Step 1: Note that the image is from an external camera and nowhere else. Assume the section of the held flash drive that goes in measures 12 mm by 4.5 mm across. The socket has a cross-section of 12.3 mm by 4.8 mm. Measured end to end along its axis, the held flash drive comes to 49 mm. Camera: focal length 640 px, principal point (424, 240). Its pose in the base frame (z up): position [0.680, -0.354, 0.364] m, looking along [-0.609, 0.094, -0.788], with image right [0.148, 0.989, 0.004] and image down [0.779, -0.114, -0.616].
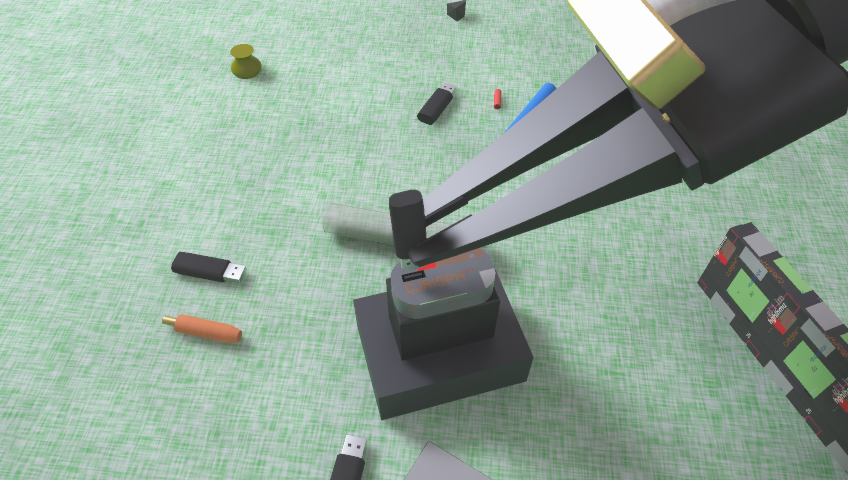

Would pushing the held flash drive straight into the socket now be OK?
No. Swing the held flash drive's top 4° right and 5° toward the camera, pivoting on its tip. Then guide it straight in.

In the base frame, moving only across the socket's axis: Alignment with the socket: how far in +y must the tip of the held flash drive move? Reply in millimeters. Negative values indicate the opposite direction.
0

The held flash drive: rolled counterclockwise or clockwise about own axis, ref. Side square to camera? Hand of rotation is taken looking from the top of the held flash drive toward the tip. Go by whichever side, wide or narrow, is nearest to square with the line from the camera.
Counterclockwise

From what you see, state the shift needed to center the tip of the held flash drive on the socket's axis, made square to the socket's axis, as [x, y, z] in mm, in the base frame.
[-0.1, 0.1, 0.0]

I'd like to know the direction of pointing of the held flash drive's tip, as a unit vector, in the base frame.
[0.09, 0.05, -0.99]

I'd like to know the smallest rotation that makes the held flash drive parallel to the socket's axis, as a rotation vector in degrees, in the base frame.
[-3, 5, 0]
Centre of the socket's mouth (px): (413, 276)
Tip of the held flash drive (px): (413, 266)
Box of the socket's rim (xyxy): [401, 269, 426, 282]
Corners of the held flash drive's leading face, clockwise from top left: (400, 266), (423, 260), (425, 266), (403, 272)
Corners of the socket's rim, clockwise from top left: (401, 275), (423, 269), (426, 277), (403, 282)
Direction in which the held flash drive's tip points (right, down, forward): [0.06, 0.68, 0.73]
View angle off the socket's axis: 35°
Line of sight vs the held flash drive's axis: 40°
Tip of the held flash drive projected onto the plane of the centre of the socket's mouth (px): (413, 276)
